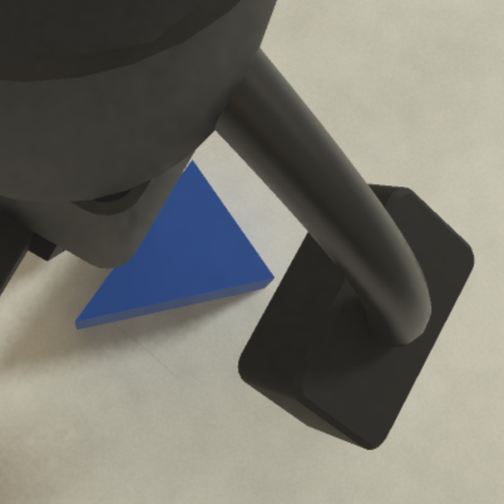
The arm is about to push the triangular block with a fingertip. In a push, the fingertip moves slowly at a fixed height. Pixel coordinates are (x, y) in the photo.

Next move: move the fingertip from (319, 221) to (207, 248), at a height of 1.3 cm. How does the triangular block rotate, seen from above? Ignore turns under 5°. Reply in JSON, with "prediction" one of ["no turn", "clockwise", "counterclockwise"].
{"prediction": "no turn"}
